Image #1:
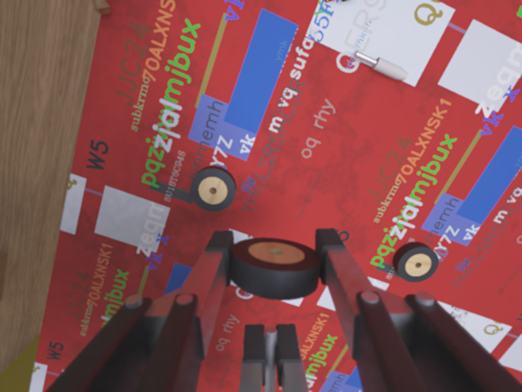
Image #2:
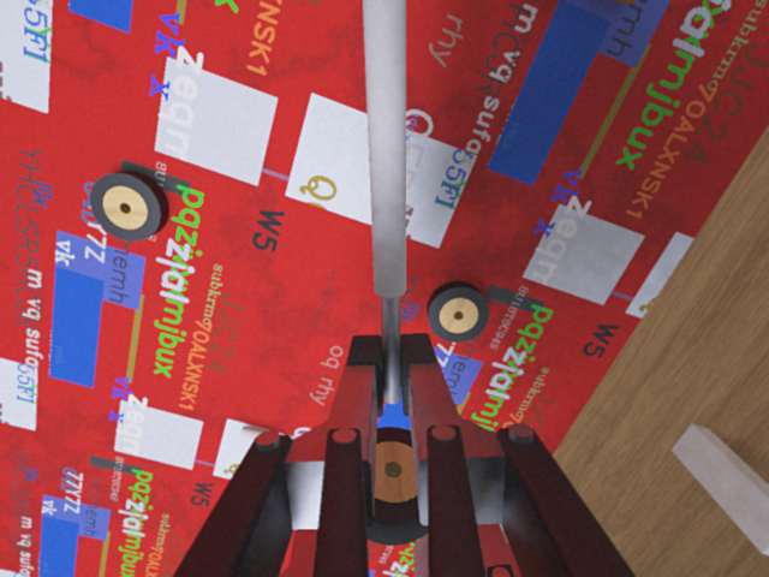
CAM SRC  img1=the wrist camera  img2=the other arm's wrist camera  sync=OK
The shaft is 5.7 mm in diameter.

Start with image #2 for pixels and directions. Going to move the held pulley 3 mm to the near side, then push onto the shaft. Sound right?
Not yet. That move goes the wrong way. Tilt the held pulley's back end 5° right and 4° to the near side, pivoting on its leading end. Shift the held pulley 3 mm to the far side. Then guide it straight on.
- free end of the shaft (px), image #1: [271, 330]
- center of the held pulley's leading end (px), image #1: [273, 277]
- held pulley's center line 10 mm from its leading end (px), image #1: [275, 256]
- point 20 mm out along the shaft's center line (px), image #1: [272, 292]
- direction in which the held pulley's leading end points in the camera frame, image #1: [-0.10, 0.98, 0.16]
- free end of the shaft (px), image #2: [392, 399]
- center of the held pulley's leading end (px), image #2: [392, 469]
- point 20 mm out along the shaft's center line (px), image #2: [393, 442]
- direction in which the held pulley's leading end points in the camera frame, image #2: [0.06, -0.86, -0.51]
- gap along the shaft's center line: 30 mm
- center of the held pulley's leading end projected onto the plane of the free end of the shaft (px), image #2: [391, 406]
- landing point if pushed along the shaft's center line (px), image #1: [272, 335]

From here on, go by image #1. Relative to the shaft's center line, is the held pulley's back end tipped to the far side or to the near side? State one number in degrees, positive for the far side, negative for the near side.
4

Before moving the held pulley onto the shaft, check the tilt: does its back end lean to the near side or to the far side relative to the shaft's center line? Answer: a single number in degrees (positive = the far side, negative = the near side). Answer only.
4
